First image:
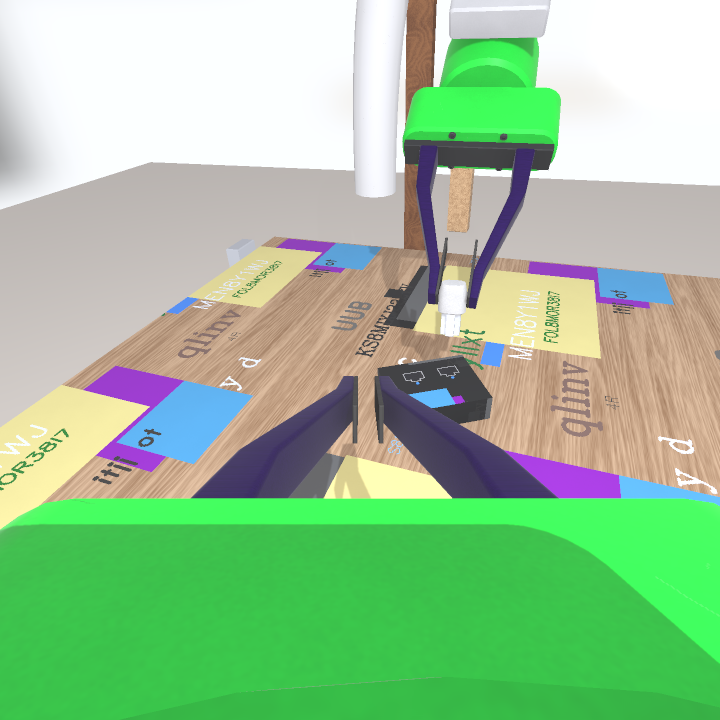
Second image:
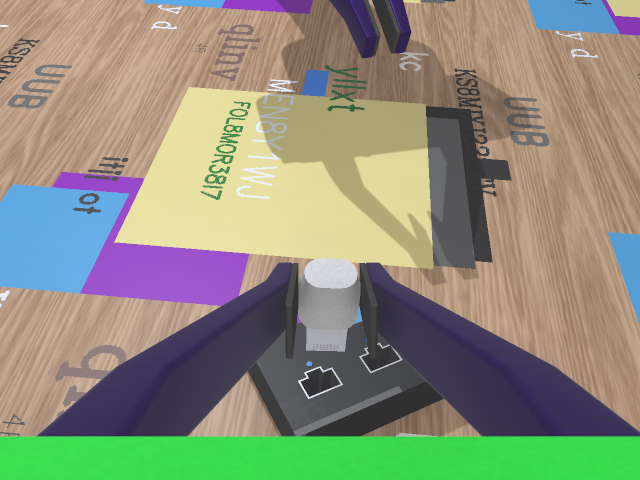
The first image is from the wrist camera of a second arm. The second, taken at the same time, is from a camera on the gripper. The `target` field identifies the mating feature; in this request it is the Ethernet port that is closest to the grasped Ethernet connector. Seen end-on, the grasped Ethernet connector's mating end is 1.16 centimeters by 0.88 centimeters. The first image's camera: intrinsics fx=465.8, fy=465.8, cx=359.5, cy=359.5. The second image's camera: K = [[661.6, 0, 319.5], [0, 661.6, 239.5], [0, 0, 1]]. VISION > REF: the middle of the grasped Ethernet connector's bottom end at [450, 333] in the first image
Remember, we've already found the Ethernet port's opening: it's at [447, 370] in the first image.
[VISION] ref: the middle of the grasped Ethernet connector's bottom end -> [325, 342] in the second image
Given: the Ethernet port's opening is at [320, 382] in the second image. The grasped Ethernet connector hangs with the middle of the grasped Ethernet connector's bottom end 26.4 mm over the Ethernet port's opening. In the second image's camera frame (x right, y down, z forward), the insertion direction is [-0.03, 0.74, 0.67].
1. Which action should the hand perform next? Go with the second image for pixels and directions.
Tilt the grasped Ethernet connector's top 6° farther from the camera, pivoting on its bottom. Turn it 27° counterclockwise, as seen from its top. Move the grasped Ethernet connector 0.9 mm left and 3.9 mm farther from the camera. Then guide it straight in.
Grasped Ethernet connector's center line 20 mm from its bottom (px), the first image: [452, 303]
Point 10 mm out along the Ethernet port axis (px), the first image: [448, 357]
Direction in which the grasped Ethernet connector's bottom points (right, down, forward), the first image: [0.03, 0.88, 0.48]
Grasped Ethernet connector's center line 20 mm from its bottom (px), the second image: [328, 302]
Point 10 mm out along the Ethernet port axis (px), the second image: [321, 364]
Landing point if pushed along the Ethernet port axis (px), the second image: [322, 392]
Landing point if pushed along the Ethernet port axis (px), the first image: [447, 366]
